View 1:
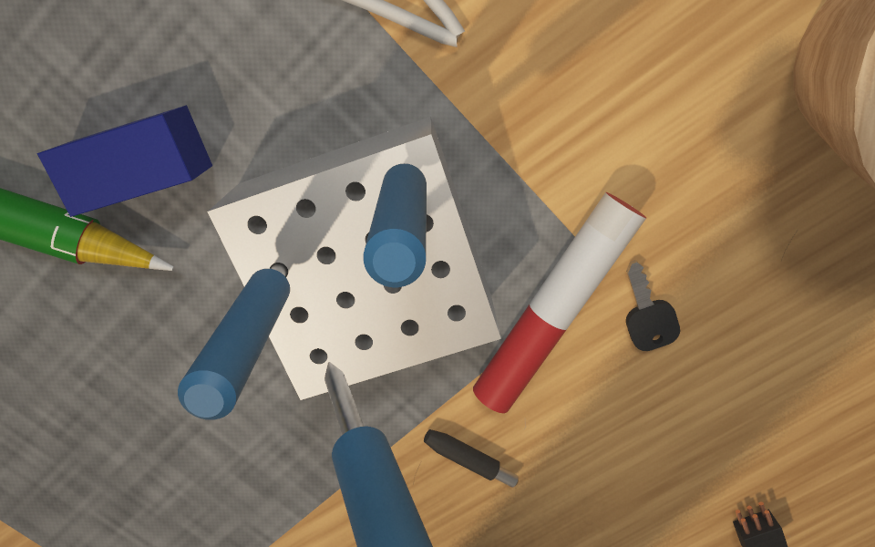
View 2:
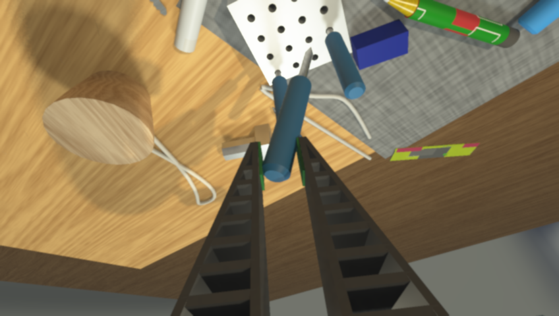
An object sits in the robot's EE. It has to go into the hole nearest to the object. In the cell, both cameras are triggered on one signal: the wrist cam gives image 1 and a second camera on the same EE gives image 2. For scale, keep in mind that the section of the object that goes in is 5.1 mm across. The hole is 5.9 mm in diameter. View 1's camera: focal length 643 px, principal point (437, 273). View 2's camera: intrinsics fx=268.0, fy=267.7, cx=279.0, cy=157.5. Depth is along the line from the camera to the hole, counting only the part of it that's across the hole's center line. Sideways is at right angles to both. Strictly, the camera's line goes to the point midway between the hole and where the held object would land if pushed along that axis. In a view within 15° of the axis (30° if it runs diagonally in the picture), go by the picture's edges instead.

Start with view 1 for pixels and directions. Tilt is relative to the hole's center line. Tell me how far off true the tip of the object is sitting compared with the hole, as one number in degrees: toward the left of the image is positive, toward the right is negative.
17.1°
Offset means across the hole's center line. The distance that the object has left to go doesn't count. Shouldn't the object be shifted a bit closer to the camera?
Yes
